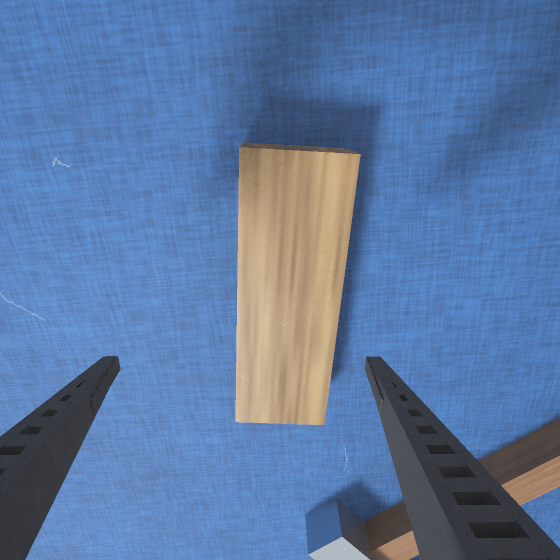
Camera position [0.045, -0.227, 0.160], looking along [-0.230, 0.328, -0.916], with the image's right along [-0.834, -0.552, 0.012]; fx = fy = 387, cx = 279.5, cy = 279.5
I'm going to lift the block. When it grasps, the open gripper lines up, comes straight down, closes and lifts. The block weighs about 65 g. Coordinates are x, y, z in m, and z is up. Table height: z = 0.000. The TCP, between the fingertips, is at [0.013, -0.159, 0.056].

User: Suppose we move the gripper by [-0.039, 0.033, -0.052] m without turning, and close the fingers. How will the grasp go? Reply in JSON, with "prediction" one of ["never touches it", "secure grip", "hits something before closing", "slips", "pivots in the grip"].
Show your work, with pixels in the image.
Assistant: Open fingertips: [202, 381] and [361, 382]
Their height above the table: 0.004 m
Way in: clear.
The fingers overlap it by 0.017 m from their tips.
Width at the pads: 0.041 m
Once gripped, the pads press on it head-on.
Weight: about 65 g
Center of mass: [287, 296], 0.051 m horizontally from the middle of where it's gripped
The pads can hold that.
Answer: {"prediction": "secure grip"}
